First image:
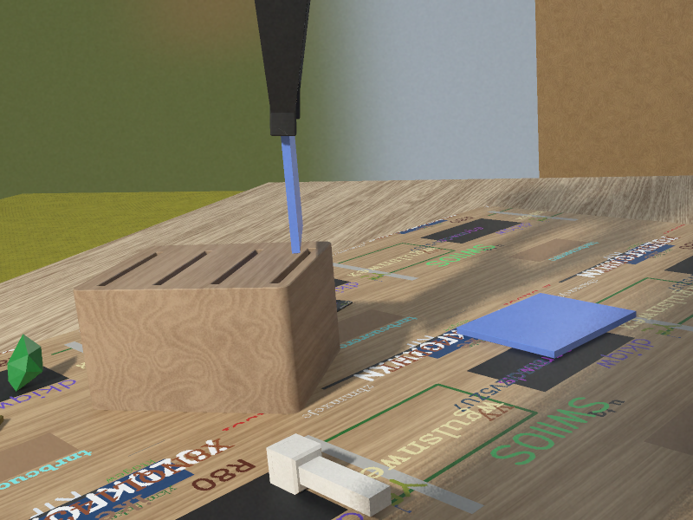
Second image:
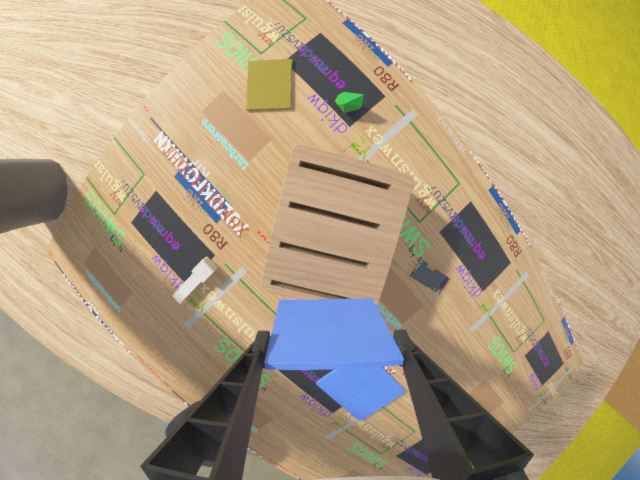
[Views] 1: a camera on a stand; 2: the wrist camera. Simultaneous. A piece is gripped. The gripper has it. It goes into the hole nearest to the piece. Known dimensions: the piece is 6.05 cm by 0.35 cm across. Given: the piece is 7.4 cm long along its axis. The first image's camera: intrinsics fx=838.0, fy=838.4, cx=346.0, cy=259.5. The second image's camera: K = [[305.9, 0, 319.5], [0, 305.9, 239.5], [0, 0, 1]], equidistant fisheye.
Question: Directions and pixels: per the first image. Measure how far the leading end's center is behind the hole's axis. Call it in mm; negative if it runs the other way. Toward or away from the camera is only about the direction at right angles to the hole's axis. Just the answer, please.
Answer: 7
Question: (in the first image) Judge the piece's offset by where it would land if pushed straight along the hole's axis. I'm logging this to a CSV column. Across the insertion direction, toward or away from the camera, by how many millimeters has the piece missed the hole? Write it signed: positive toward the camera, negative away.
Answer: -7
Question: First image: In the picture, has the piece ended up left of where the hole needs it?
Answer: No
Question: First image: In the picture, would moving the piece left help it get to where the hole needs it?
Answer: Yes
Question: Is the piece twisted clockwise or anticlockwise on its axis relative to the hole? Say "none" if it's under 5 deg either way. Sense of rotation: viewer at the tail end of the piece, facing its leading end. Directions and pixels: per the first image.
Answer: anticlockwise
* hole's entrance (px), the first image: [294, 264]
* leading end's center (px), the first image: [297, 238]
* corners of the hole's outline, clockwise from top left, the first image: [270, 283], [307, 248], [315, 248], [279, 282]
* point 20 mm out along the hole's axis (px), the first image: [290, 221]
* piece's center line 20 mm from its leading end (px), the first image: [293, 195]
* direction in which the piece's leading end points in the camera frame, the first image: [0.08, 0.97, 0.23]
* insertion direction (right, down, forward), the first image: [0.08, 0.97, 0.24]
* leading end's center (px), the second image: [326, 301]
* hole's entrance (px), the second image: [314, 292]
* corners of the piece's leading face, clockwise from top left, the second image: [279, 299], [372, 297], [371, 302], [279, 304]
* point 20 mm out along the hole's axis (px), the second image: [315, 304]
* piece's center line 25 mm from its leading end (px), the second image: [328, 317]
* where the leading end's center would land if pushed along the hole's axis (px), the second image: [325, 295]
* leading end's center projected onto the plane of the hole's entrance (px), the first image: [299, 259]
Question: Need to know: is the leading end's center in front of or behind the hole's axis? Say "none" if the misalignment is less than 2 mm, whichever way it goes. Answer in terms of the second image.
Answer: behind
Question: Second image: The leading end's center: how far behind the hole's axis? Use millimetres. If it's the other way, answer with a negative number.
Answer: 3
